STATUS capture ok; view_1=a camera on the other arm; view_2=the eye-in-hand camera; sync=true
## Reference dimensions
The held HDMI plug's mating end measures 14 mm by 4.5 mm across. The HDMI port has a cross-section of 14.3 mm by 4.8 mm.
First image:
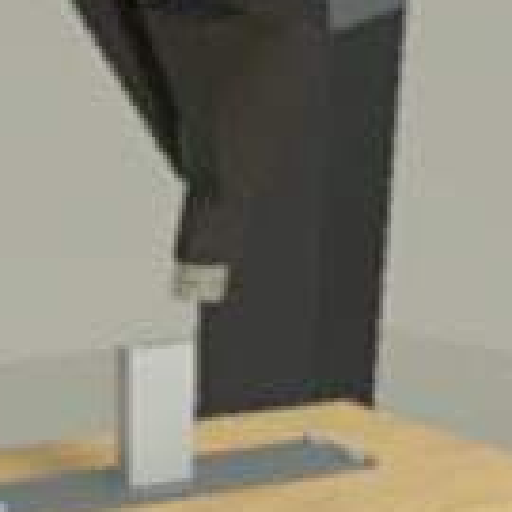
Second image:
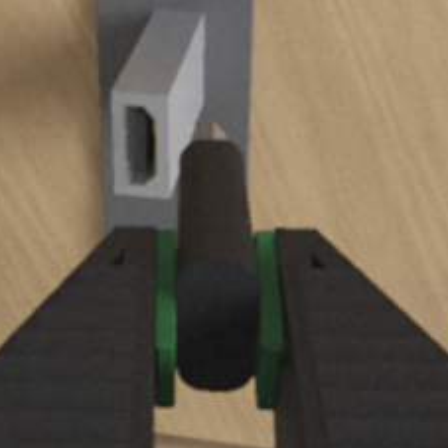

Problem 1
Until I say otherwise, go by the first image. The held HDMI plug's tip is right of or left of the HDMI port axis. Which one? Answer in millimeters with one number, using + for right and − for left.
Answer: 10.8

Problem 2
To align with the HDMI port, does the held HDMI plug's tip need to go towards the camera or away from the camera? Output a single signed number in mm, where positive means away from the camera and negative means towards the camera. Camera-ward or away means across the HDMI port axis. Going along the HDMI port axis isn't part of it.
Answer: 8.6

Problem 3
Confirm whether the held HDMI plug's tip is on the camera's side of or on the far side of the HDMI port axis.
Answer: camera's side

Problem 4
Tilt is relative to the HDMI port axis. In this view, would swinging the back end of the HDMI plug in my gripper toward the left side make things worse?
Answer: No

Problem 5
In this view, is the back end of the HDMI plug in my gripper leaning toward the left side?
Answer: No

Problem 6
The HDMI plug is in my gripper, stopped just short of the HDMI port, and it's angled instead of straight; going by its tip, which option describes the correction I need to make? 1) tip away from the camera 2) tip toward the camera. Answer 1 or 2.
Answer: 2

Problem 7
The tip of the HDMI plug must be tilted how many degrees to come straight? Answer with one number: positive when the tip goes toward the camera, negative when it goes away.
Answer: +5°

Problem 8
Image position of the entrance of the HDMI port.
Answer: (154, 344)

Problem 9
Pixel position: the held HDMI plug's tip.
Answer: (197, 298)

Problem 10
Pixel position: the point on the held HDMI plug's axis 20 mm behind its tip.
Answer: (212, 217)

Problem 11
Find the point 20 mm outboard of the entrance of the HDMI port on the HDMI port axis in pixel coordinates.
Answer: (155, 265)

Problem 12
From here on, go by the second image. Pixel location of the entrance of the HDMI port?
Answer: (140, 146)

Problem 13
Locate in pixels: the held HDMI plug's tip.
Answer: (209, 166)

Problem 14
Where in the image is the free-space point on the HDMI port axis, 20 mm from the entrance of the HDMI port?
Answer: (112, 212)

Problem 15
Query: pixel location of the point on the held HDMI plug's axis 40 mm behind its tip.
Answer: (216, 322)

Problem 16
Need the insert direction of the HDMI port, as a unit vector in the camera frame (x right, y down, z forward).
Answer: [0.23, -0.45, 0.86]

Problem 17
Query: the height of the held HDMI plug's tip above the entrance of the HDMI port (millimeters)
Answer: 13.0 mm

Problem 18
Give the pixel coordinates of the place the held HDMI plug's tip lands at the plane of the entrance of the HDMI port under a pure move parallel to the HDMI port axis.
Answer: (221, 125)

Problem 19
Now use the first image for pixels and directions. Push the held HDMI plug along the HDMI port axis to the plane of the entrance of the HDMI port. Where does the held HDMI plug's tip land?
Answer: (195, 350)

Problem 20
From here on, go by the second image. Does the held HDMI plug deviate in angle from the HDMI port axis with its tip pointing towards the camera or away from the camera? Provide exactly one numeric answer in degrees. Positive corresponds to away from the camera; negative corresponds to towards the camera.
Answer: 8

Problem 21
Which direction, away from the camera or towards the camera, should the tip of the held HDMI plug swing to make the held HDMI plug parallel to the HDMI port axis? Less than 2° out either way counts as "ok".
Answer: towards

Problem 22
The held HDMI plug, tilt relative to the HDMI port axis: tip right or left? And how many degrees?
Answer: left, 7°
